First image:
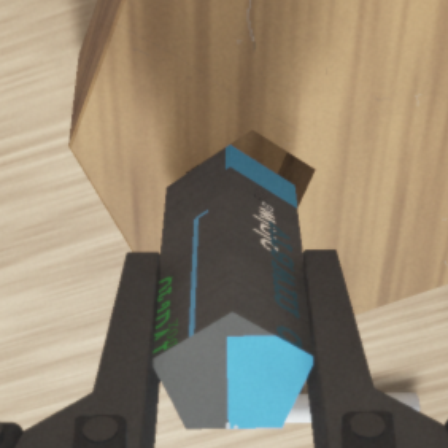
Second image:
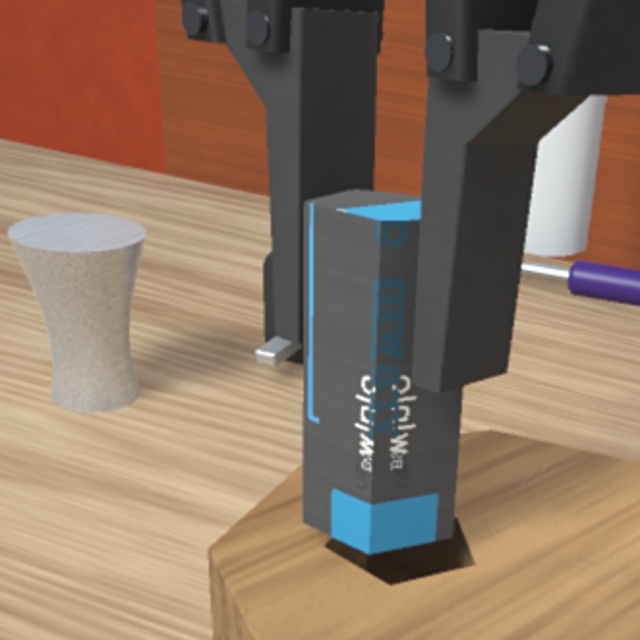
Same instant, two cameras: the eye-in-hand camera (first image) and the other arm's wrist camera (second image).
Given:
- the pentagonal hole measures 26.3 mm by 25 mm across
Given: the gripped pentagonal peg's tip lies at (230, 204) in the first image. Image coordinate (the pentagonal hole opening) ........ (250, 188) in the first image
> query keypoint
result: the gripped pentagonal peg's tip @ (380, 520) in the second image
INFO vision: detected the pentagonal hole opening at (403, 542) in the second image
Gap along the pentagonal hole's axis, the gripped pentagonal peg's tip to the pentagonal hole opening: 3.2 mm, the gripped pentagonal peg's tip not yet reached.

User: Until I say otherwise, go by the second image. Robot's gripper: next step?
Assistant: Swing the gripped pentagonal peg's back end 5° toward the camera, pivoting on its tip. Move the gripped pentagonal peg 4.0 mm right and 1.9 mm toward the camera. Then slide it straight in.
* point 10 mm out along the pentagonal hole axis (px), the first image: (254, 217)
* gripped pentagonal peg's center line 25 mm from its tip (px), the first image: (231, 276)
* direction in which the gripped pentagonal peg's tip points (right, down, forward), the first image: [-0.01, -0.61, 0.79]
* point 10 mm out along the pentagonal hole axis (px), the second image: (405, 492)
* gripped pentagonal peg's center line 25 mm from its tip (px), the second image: (386, 380)
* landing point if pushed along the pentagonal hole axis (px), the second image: (380, 536)
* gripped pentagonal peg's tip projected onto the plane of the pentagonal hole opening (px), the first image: (229, 195)
